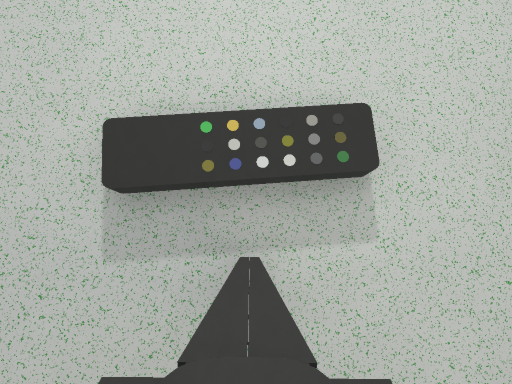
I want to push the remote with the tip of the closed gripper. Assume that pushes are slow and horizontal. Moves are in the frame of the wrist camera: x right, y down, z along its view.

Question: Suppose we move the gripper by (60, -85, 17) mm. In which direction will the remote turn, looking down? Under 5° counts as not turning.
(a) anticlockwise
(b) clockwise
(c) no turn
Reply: a

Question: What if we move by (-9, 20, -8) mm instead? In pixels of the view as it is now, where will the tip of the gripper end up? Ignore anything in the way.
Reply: (233, 303)

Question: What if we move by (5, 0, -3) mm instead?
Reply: (257, 266)
